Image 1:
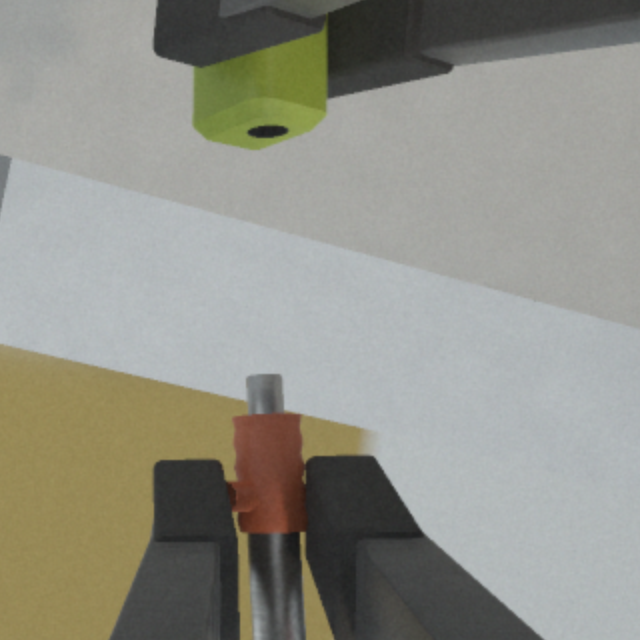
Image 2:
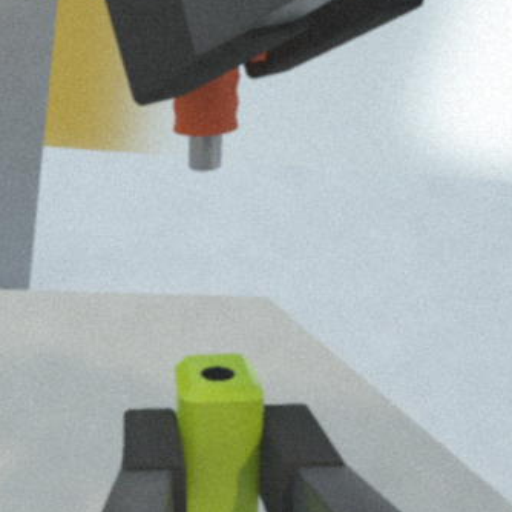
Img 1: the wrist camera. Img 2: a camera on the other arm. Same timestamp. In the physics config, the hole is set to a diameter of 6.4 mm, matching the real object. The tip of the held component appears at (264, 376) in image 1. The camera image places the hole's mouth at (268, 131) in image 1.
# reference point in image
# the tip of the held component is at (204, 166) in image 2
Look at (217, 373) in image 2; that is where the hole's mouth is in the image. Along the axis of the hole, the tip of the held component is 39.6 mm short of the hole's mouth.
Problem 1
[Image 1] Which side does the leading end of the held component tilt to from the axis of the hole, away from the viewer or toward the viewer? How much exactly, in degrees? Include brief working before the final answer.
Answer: If it were straight, the held component would be seen about 86° from end-on
It's seen about 83° from end-on
Its back end leans 86 - 83 = 3° toward the viewer, so its leading end points away from the viewer
So: Away, 3°
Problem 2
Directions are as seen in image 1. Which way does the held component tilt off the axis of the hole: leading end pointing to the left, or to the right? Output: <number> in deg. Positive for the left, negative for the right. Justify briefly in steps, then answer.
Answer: Leading end at (264, 376)
30 mm back along its center line: (274, 563)
If it were straight, that would be at (262, 561)
The difference has a component of 12.1 px to the right
At about 6.44 px/mm, that's 12.1 / 6.44 = 1.9 mm
Its back end leans asin(1.9 / 30) = 4° that way, so its leading end points to the left
So: 4
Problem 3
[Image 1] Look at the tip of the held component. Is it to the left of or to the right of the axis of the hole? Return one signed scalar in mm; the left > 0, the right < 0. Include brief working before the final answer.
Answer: Leading end at (264, 376), hole at (268, 131)
Gap along the axis ≈ 39.6 mm
Pushed straight in, it lands at (265, 139)
Its miss has a component of 2.3 px to the left
Scale that way ≈ 6.25 px/mm
Offset = 2.3 / 6.25 = 0.4 mm
So: 0.4
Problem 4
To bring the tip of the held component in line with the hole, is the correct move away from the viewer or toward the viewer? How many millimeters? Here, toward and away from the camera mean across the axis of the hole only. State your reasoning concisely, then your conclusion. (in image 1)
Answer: Image 1: leading end at (264, 376), hole at (268, 131)
Image 2: leading end at (204, 166), hole at (217, 373)
Let g be the gap along the axis, d the offset away from image 1's camera, and s the offset to the right in image 1
s ≈ -0.4 mm
In image 1 it looks 38.9 mm out along the axis: 0.95 g + 0.31 d = 38.9
In image 2 it looks -2.7 mm across the axis (right is positive): -0.76 d - 0.65 s = -2.7
Solving: g = 39.7 mm, d = 3.9 mm
So: Toward, 3.9 mm
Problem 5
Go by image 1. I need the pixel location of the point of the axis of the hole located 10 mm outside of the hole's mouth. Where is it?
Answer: (267, 192)
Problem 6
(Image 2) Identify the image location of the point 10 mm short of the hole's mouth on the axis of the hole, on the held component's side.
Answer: (218, 326)
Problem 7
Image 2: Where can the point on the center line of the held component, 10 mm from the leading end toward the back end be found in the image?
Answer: (205, 108)
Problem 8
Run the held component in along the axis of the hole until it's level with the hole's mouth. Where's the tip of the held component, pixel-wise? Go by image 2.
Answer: (203, 367)
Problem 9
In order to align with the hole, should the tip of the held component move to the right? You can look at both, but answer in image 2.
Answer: Yes
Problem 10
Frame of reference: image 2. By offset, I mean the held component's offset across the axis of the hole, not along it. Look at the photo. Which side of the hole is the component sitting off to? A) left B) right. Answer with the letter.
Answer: A
